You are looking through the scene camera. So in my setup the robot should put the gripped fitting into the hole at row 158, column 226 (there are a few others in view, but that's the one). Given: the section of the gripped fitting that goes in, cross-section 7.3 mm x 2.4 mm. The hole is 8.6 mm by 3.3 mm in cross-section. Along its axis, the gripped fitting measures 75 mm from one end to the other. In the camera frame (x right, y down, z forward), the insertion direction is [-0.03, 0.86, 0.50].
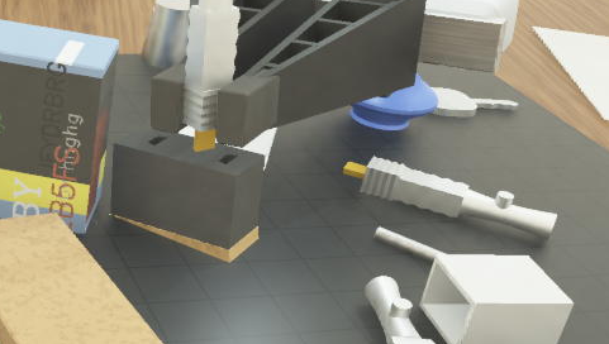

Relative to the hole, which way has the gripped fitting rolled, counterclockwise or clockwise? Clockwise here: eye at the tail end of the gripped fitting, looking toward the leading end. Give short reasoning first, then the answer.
Across its leading end, its midline runs from (193, 150) to (211, 146)
Matched to the hole, that would run from (197, 152) to (208, 145)
So it's rolled about 26° clockwise
Answer: clockwise
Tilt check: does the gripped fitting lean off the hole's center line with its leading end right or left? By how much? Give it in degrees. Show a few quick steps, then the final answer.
Leading end at (202, 148)
30 mm back along its center line: (211, 53)
If it were straight, that would be at (211, 53)
The difference has a component of 0.0 px right
At about 3.41 px/mm, that's 0.0 / 3.41 = 0.0 mm
Its tail end leans asin(0.0 / 30) = 0° that way
Answer: 0°
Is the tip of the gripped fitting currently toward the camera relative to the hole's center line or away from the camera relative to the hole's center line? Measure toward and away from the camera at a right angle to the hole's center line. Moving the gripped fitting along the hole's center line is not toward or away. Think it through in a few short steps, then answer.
Leading end at (202, 148), hole at (226, 158)
Gap along the axis ≈ 4.5 mm
Pushed straight in, it lands at (201, 162)
Its miss has a component of 5.8 px toward the camera
Scale that way ≈ 1.22 px/mm
Offset = 5.8 / 1.22 = 4.8 mm
Answer: toward
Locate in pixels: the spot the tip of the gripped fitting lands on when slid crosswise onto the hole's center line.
(228, 145)
